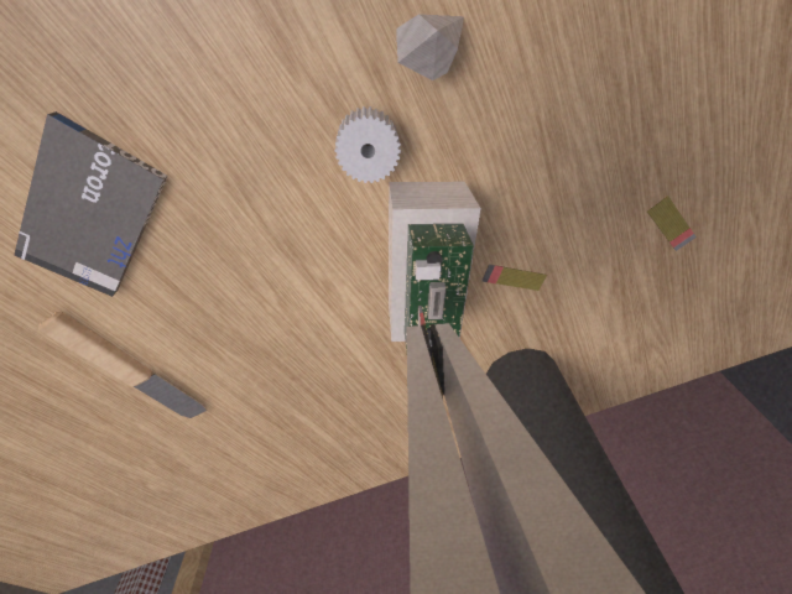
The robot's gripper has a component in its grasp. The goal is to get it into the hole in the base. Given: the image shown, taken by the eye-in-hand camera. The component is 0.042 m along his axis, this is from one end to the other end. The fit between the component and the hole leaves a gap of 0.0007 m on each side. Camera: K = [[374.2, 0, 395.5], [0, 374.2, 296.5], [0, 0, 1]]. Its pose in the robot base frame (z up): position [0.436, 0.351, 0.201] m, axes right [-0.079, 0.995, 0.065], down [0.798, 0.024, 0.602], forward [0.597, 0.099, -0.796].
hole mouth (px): (437, 304)
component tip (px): (419, 317)
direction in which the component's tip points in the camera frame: [-0.12, -0.66, 0.74]
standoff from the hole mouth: 21.3 mm
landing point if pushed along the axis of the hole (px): (414, 287)
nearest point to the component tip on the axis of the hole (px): (444, 335)

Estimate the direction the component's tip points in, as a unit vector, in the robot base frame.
[-0.07, -0.06, -1.00]

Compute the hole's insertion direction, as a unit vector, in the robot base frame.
[0.00, 0.00, -1.00]

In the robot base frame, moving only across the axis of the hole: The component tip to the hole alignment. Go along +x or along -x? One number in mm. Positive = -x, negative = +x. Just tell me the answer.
-9.6

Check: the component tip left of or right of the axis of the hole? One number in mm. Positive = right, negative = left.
-8.7

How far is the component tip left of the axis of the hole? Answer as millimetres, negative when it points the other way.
8.7

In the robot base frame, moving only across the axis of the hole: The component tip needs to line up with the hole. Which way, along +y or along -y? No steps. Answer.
+y

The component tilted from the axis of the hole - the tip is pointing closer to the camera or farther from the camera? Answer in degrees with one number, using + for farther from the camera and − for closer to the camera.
-5

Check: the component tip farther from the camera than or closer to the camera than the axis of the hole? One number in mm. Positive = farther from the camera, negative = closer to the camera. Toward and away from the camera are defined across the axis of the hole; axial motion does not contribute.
-12.7

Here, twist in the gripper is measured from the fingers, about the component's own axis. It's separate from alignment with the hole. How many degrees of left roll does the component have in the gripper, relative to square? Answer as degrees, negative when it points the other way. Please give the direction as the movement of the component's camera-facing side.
0

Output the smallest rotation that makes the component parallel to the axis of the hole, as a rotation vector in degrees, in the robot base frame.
[4, -4, 0]
